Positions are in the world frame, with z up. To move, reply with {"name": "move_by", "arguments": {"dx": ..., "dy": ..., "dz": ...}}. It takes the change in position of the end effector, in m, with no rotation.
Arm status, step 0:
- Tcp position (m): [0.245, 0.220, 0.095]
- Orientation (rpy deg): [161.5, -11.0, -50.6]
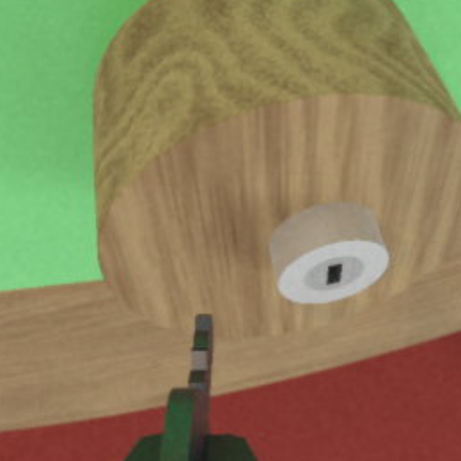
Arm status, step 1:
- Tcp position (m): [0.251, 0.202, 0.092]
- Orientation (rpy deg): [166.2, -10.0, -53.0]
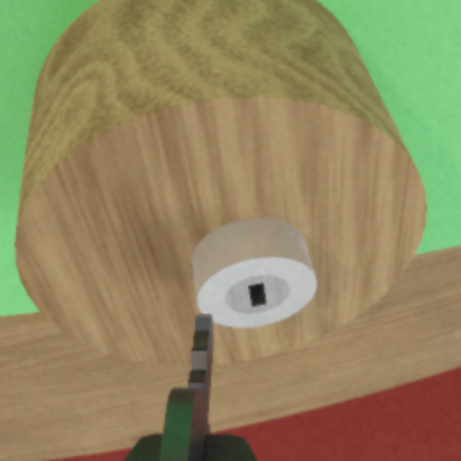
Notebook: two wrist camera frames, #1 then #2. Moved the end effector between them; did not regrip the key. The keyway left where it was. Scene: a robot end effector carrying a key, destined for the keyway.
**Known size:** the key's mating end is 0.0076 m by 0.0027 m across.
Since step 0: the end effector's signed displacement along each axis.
[0.006, -0.018, -0.003]
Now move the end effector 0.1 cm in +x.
{"name": "move_by", "arguments": {"dx": 0.001, "dy": 0.000, "dz": 0.000}}
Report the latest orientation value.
[166.2, -10.0, -53.0]
